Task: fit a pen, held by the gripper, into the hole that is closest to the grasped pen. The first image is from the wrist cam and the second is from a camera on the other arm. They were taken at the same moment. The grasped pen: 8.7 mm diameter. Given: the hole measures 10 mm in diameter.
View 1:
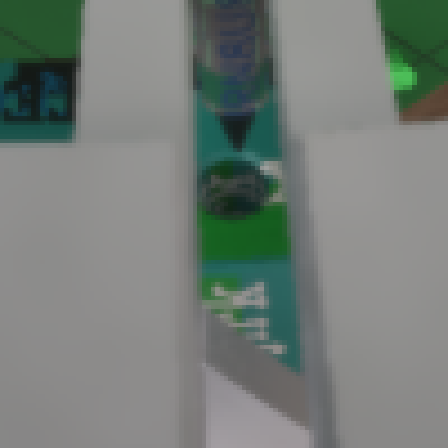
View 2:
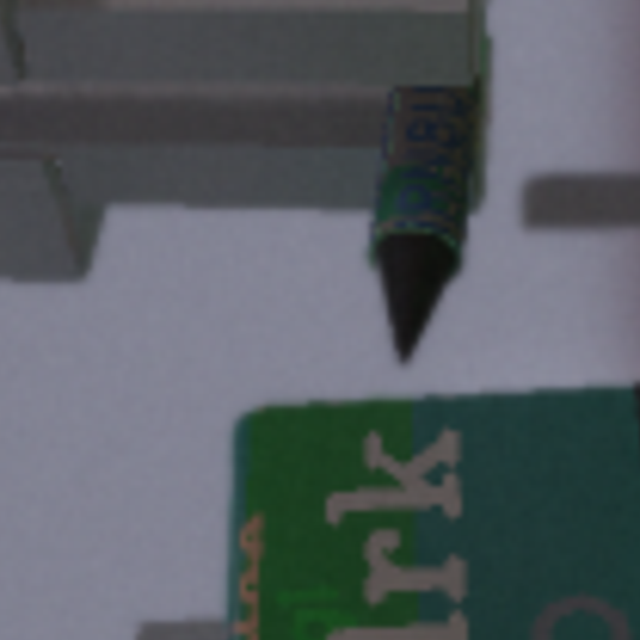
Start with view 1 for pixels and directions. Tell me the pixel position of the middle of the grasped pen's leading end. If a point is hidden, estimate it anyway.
(238, 149)

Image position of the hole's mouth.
(232, 184)

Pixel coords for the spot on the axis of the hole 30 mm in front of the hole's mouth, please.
(223, 54)

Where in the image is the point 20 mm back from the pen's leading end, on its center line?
(231, 45)

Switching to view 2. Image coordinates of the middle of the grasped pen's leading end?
(403, 364)

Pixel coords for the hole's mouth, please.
(419, 473)

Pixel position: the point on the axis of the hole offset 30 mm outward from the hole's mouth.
(411, 200)

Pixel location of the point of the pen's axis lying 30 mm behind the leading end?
(432, 113)

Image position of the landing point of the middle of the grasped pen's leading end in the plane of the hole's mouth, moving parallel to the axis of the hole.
(405, 466)

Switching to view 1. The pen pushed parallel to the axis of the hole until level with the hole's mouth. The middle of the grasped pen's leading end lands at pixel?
(240, 189)

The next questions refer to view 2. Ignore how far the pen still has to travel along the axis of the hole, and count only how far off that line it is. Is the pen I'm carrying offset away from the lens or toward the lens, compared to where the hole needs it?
It's offset toward the lens.

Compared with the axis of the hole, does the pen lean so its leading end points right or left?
left

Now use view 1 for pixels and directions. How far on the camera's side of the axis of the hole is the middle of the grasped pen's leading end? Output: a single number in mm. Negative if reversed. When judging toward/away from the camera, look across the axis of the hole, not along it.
1

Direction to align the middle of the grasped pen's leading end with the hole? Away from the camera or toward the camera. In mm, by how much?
away, 1 mm
